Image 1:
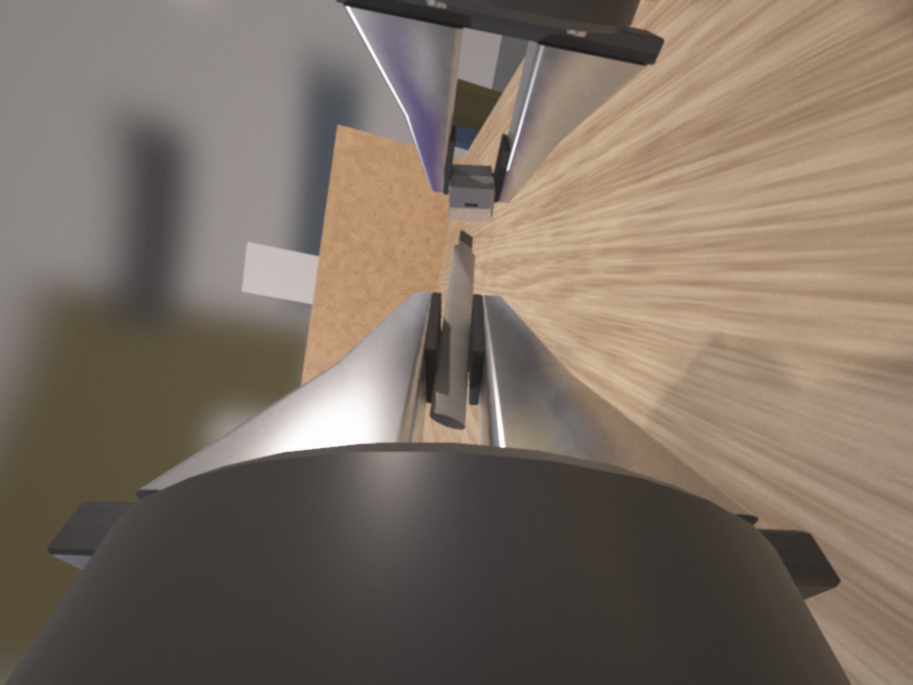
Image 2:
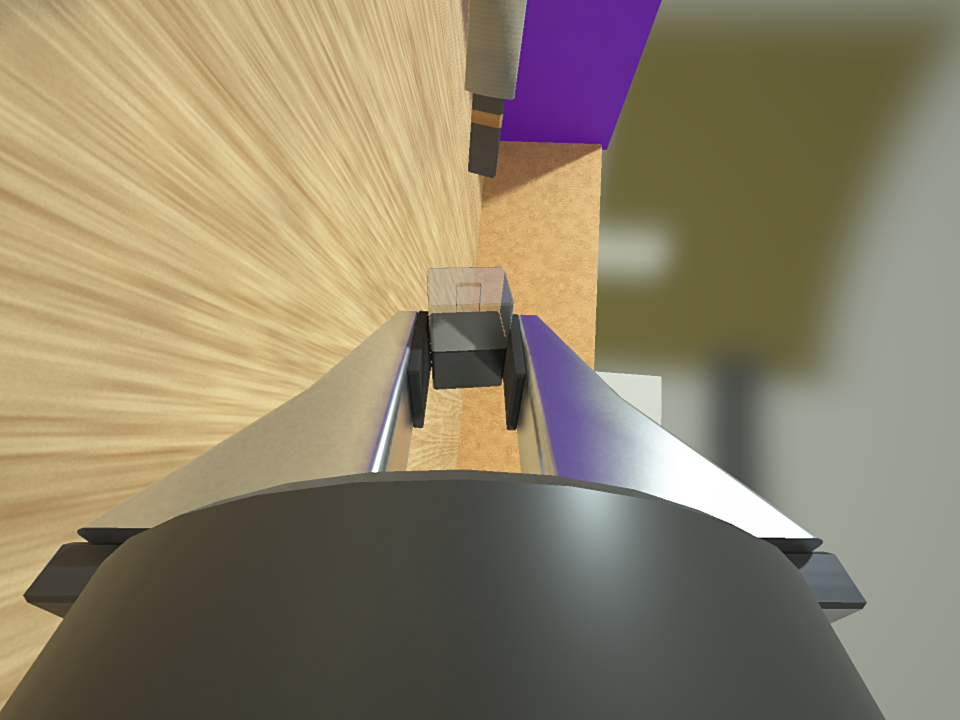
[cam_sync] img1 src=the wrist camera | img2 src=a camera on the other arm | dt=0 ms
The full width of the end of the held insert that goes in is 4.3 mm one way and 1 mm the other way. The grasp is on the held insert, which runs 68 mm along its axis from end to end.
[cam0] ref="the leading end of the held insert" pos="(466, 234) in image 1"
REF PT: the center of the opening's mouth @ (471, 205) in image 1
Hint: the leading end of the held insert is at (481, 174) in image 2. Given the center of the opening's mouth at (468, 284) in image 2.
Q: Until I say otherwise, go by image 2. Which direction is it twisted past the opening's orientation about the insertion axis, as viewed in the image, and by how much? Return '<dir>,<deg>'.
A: clockwise,31

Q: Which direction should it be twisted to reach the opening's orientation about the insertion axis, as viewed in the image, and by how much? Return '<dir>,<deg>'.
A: counterclockwise,31

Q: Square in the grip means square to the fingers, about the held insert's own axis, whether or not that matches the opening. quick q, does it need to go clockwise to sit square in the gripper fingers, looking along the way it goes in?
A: no

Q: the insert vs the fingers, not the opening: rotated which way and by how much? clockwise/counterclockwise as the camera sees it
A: clockwise, 31°

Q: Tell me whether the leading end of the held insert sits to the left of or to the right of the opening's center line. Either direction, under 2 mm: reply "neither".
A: neither

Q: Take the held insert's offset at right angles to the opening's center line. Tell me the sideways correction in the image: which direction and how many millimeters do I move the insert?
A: Left, 1.3 mm

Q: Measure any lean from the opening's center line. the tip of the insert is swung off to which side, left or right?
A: left

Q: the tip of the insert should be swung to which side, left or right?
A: right

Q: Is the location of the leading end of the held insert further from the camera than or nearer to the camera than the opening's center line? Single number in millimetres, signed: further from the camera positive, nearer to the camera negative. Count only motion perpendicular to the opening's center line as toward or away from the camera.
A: +1.4
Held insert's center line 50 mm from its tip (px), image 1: (455, 348)
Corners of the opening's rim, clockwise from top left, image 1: (464, 203), (477, 203), (477, 207), (464, 206)
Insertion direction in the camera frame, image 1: [0.03, -0.67, 0.74]
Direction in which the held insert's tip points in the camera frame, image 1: [0.07, -0.69, 0.72]
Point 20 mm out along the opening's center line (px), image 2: (473, 175)
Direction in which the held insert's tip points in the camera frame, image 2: [-0.09, 0.70, 0.70]
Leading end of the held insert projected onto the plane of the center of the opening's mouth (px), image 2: (475, 280)
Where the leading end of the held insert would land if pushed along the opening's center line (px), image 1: (466, 208)

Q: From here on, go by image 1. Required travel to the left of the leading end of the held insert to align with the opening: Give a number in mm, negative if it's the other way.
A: -1.5
